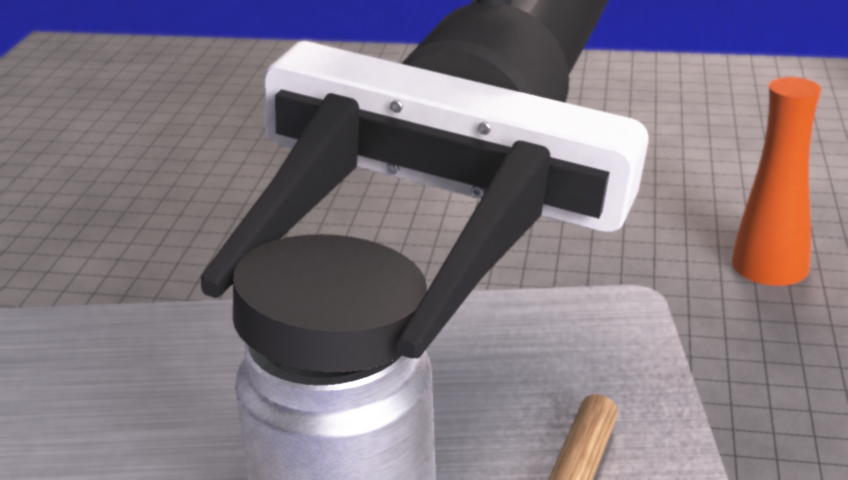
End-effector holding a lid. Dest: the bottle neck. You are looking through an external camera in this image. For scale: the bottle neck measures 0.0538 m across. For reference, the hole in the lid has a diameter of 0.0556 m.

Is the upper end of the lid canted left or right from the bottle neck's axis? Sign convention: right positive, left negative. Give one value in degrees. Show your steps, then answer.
Lower end at (328, 318)
10 mm back along its center line: (330, 291)
If it were straight, that would be at (325, 291)
The difference has a component of 4.4 px right
At about 3.27 px/mm, that's 4.4 / 3.27 = 1.3 mm
Its upper end leans asin(1.3 / 10) = 7° that way, so its lower end points left
Final answer: 7
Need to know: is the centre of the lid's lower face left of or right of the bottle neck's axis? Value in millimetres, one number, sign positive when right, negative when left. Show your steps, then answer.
Lower end at (328, 318), bottle neck at (330, 334)
Gap along the axis ≈ 6.2 mm
Pushed straight on, it lands at (329, 335)
Its miss has a component of 0.3 px left
Scale that way ≈ 3.2 px/mm
Offset = 0.3 / 3.2 = 0.1 mm
Final answer: -0.1
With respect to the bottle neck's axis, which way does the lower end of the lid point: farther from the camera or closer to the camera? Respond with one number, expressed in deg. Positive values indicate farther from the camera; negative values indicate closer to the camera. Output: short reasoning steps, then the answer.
If it were straight, the lid would be seen about 56° from end-on
It's seen about 58° from end-on
Its upper end leans 58 - 56 = 2° farther from the camera, so its lower end points closer to the camera
Final answer: -2
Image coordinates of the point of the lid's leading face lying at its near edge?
(333, 372)
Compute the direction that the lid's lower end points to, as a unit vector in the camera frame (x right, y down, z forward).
[-0.10, 0.88, 0.46]
